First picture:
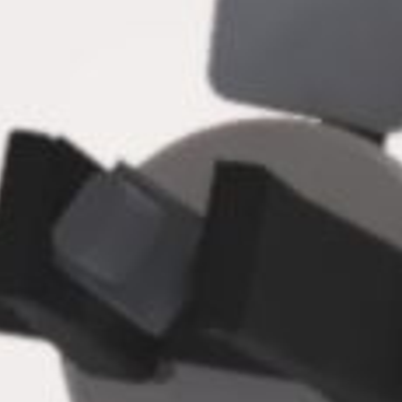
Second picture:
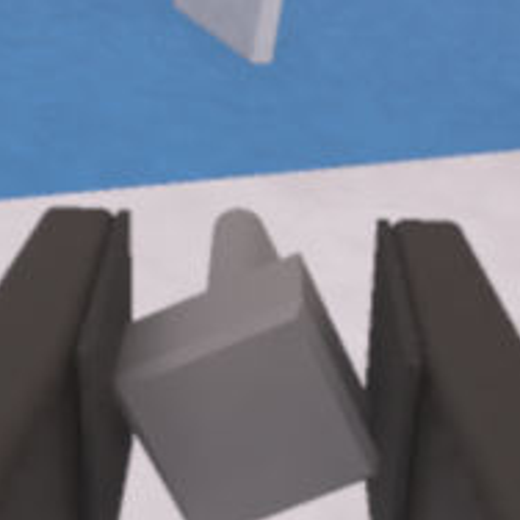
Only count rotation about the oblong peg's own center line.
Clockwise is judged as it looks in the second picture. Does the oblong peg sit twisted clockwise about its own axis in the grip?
no

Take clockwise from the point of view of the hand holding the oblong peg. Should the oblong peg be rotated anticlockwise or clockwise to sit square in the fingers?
clockwise
